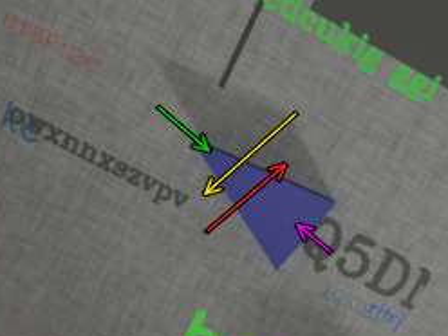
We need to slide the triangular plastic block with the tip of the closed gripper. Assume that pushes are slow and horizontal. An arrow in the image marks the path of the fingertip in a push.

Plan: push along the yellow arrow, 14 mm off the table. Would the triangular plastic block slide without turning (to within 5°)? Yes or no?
No
